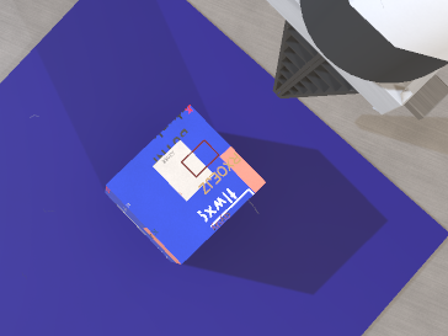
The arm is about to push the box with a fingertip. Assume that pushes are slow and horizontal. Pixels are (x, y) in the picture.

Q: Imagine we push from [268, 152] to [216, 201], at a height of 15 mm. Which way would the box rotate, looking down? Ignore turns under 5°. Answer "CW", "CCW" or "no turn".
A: CW
